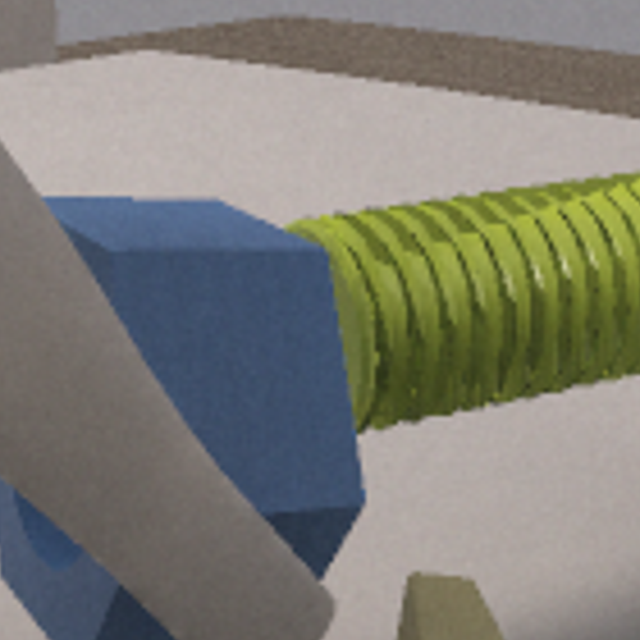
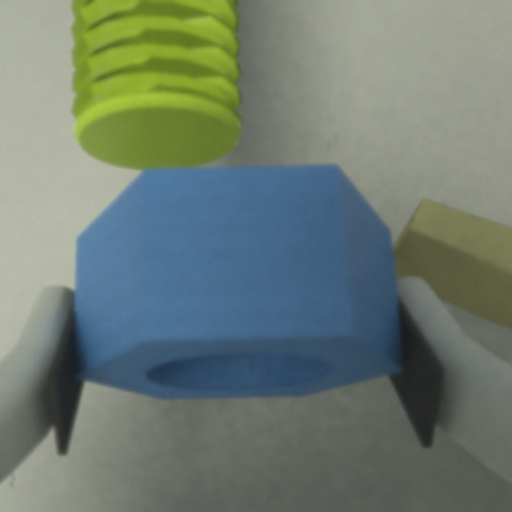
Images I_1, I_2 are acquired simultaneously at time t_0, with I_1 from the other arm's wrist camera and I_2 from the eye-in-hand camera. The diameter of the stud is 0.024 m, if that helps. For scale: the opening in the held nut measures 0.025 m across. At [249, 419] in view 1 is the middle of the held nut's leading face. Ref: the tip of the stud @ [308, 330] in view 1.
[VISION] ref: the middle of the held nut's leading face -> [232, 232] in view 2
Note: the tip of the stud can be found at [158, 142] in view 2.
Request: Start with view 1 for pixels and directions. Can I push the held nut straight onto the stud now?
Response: Not yet. Tilt the held nut's rear end 6.9 deg down in the image and 2.8 deg farther from the camera, pivoting on its leading end. Move the held nut 8 mm up in the image and 8 mm farther from the camera. Then push it straight on.
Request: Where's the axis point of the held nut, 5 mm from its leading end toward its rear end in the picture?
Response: [202, 422]
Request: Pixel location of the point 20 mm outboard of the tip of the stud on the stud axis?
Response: [128, 362]
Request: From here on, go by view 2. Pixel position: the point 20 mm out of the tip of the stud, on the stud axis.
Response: [160, 284]
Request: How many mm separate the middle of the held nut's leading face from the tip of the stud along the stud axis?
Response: 12 mm
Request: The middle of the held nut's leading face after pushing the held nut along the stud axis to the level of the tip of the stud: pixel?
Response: [230, 151]
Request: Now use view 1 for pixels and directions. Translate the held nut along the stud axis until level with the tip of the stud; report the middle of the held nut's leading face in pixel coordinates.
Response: [357, 398]
